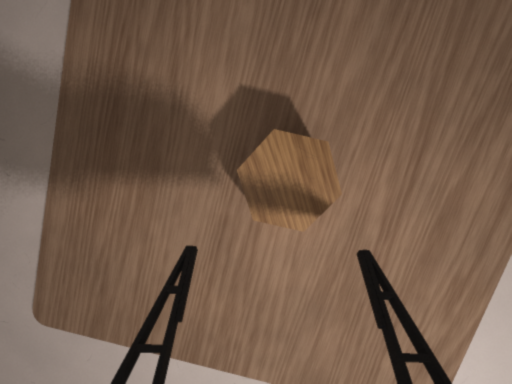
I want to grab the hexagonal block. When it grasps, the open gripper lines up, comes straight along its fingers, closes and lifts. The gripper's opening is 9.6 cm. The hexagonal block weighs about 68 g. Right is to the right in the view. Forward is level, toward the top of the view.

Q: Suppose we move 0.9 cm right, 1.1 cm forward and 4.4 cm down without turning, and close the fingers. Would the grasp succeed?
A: No.

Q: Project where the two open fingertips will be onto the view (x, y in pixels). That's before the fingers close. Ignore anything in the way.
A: [223, 212] and [346, 215]

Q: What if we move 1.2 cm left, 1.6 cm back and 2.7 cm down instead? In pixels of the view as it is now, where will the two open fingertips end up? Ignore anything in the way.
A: [191, 254] and [323, 257]

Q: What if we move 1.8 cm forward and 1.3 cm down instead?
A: [202, 212] and [350, 216]

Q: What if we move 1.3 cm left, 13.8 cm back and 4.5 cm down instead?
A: [202, 374] and [310, 378]

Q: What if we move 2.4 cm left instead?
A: [157, 247] and [316, 251]
